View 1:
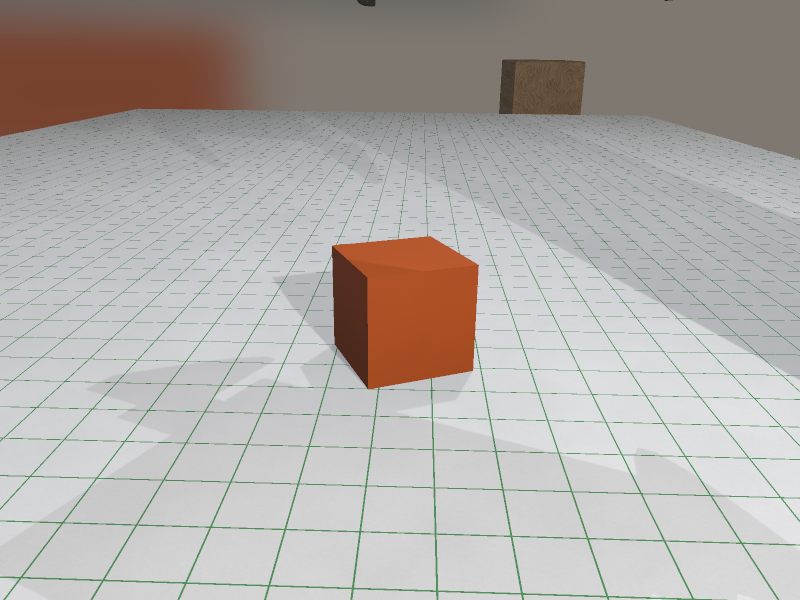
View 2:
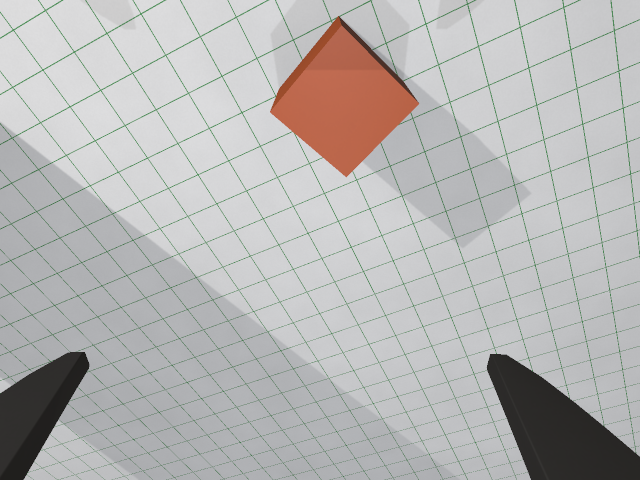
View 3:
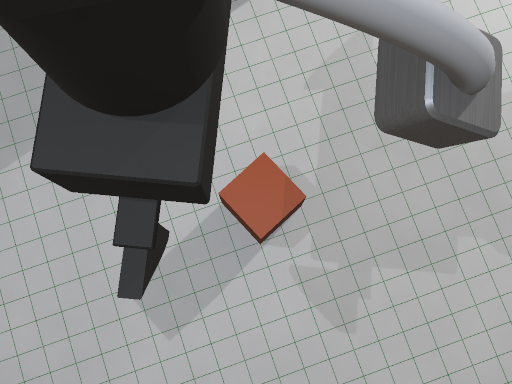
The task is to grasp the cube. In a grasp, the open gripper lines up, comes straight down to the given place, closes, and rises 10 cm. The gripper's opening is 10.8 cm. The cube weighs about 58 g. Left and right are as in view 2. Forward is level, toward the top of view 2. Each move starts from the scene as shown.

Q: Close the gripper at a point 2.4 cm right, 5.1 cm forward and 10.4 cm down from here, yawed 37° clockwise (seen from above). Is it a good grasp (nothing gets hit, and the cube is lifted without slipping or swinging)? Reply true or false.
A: true

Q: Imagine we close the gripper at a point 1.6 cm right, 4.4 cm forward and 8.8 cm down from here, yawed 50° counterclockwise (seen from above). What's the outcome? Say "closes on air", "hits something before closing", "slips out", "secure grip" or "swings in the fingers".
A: secure grip

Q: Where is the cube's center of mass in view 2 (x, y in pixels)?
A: (342, 95)

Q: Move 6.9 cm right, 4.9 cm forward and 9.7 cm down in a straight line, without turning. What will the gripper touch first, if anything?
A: The cube

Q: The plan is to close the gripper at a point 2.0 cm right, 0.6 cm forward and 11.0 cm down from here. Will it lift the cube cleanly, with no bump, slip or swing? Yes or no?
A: No

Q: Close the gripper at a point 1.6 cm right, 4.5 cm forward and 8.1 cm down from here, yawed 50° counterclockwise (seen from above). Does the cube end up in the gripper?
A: No
